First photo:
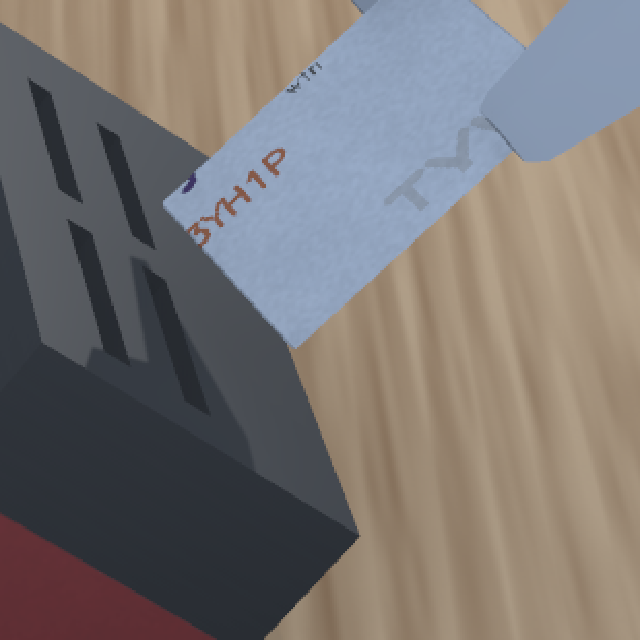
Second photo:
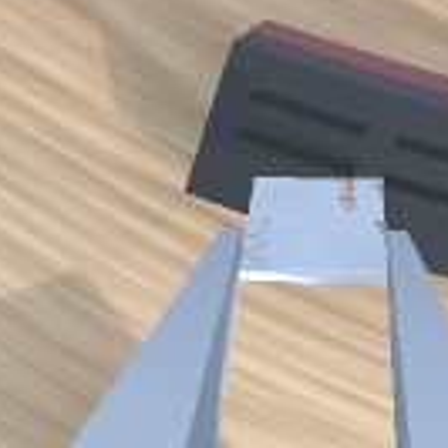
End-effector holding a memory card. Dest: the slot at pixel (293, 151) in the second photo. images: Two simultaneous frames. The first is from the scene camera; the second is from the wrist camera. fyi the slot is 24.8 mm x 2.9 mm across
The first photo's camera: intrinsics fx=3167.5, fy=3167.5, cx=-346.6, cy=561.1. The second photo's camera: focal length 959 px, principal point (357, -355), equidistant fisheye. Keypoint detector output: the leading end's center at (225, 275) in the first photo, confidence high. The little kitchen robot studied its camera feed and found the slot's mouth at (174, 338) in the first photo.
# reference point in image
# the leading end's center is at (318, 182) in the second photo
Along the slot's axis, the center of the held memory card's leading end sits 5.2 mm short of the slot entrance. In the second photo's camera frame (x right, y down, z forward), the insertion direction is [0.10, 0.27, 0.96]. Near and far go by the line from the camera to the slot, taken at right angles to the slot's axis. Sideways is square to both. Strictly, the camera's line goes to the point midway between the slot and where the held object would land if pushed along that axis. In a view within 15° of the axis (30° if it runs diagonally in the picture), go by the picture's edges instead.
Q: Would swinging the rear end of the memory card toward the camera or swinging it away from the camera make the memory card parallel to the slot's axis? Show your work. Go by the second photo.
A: Leading end at (318, 182)
30 mm back along its center line: (313, 271)
If it were straight, that would be at (292, 231)
The difference has a component of 28.1 px away from the camera
At about 5.42 px/mm, that's 28.1 / 5.42 = 5.2 mm
Its rear end leans asin(5.2 / 30) = 10° that way, so its leading end points toward the camera
Answer: Toward

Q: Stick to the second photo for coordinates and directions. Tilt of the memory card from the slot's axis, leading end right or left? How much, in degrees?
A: Left, 13°

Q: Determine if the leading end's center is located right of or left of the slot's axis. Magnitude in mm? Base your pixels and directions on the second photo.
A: Right, 7.3 mm

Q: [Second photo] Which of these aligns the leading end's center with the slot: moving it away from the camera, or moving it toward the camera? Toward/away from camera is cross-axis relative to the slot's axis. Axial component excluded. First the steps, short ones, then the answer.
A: The second photo: leading end at (318, 182), slot at (293, 151)
The first photo: leading end at (225, 275), slot at (174, 338)
Let g be the gap along the axis, d the offset away from the second photo's camera, and s the offset to the right in the second photo
s ≈ 7.3 mm
In the second photo it looks 2.6 mm out along the axis: 0.3 g + 0.95 d - 0.06 s = 2.6
In the first photo it looks 7.2 mm out along the axis: 0.95 g + 0.07 d + 0.29 s = 7.2
Solving: g = 5.2 mm, d = 1.5 mm
Answer: Toward

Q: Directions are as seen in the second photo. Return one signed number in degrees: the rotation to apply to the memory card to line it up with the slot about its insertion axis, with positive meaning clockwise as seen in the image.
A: 16

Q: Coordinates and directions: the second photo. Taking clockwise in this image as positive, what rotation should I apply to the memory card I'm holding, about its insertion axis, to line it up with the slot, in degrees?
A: +16°
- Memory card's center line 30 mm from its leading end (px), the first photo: (479, 40)
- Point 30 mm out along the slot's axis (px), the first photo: (398, 79)
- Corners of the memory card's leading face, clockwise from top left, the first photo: (160, 204), (172, 216), (294, 350), (282, 338)
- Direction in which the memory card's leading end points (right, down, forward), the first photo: [-0.71, 0.67, 0.21]
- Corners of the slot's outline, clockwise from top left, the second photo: (236, 124), (356, 164), (351, 177), (232, 137)
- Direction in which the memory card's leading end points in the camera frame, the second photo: [-0.01, 0.02, 1.00]
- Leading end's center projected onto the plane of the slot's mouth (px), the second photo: (322, 175)
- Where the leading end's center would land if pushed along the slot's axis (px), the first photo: (188, 317)
